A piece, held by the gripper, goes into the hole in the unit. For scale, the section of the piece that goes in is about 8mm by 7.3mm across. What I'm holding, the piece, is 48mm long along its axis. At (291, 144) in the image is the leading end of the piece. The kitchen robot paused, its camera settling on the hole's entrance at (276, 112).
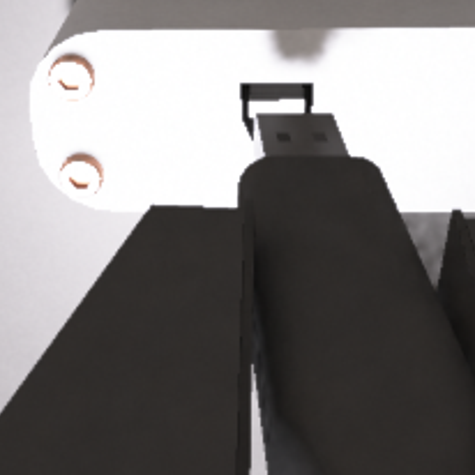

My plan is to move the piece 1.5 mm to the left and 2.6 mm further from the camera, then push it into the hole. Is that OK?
No. Tilt the piece's back end 5.8 deg to the left, pivoting on its leading end. Turn it 3.2 deg anticlockwise, as seen from its back end. Then make that move, and push it straight in.
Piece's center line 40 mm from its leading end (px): (372, 432)
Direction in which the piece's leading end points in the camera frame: [-0.06, -0.41, 0.91]
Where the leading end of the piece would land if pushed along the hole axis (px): (288, 91)
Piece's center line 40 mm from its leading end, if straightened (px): (309, 436)
